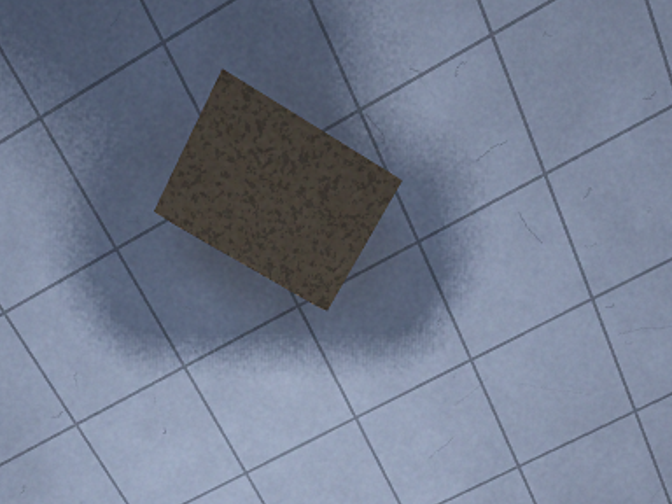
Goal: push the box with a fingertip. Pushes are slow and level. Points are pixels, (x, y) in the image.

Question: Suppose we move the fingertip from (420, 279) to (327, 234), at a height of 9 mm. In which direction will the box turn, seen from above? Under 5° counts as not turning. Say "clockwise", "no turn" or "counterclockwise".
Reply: no turn
